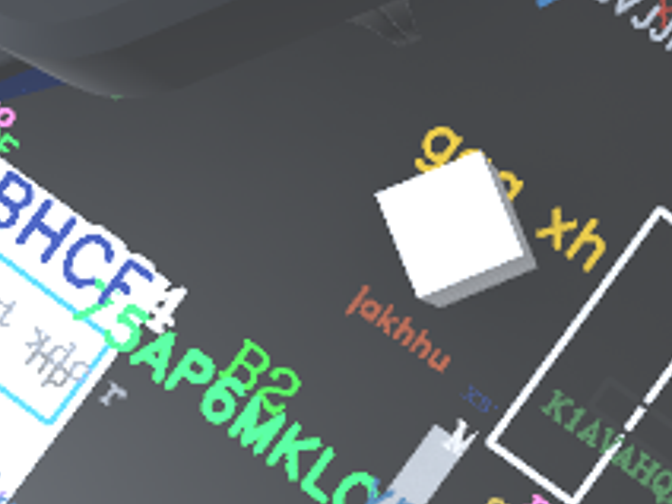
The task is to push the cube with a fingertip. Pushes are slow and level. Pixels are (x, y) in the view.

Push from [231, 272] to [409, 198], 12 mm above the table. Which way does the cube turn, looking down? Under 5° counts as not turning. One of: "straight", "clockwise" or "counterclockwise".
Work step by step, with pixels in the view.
In the view, it goes mostly right.
The center of mass is at [459, 232].
The push's line passes above the center of mass.
Pushing right, above the center of mass, turns it clockwise.
Answer: clockwise
